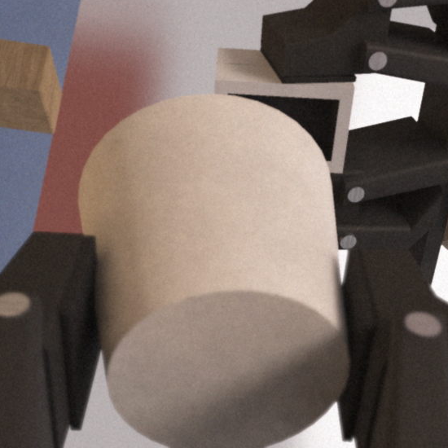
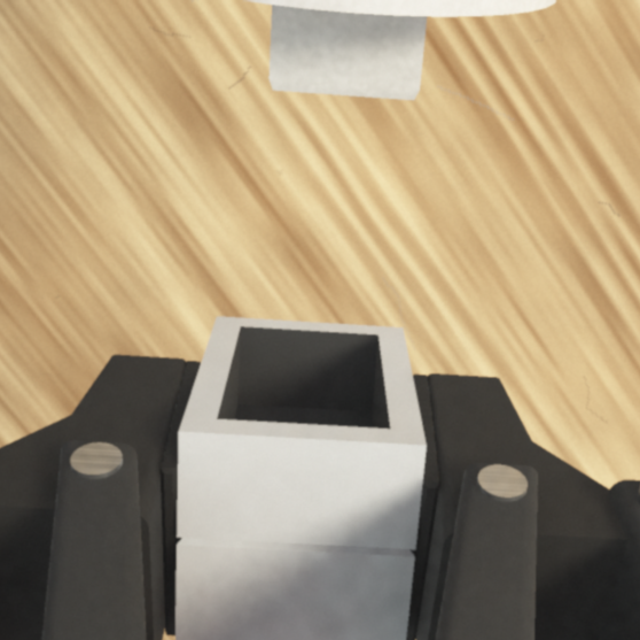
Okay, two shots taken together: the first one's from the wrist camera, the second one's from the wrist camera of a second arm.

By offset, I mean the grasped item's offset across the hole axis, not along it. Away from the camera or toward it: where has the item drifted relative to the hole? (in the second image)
Away from it
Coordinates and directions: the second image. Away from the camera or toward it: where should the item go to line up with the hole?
Toward it
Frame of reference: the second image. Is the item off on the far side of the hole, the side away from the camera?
Yes
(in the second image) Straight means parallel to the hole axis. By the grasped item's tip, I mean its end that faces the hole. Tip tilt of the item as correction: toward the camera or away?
As correction, the tip should be tilted 6° toward the camera.
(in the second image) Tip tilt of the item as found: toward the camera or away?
As found, the tip is tilted 6° away from the camera.
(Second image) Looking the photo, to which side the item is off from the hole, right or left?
Right
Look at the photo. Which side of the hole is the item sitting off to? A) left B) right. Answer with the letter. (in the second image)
B
